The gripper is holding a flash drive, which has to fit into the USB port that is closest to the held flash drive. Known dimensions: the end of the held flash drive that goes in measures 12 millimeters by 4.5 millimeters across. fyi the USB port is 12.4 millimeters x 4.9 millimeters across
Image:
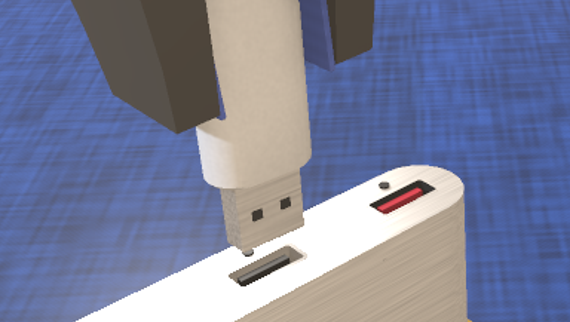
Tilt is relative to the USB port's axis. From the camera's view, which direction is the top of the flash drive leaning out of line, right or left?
Right

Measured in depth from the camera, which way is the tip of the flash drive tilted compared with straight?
Toward the camera

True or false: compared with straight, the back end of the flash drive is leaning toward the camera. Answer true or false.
false

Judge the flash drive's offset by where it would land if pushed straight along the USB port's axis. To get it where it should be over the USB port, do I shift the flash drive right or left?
left

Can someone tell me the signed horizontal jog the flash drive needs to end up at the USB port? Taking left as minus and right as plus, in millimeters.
-1.0 mm

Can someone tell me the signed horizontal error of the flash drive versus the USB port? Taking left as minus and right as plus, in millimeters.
+1.0 mm

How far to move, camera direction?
2.0 mm away from the camera.

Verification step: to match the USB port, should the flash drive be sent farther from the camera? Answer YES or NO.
YES
